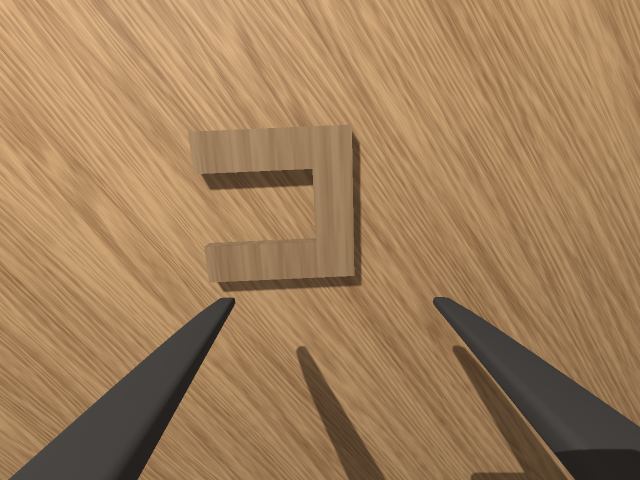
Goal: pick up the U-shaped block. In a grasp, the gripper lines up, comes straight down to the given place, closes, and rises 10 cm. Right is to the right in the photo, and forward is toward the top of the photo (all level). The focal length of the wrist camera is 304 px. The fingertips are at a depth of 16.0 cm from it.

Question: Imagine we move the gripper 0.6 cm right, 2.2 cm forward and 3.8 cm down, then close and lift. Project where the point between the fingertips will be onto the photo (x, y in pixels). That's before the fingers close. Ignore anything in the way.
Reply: (340, 242)

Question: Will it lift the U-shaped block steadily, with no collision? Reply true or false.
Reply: false

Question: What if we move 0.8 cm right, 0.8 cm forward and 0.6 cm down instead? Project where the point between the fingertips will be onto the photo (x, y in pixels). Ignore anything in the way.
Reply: (349, 282)

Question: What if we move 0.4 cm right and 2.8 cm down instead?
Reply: (338, 280)

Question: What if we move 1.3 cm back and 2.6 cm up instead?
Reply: (337, 353)

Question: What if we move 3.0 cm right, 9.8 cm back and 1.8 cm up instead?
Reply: (389, 479)
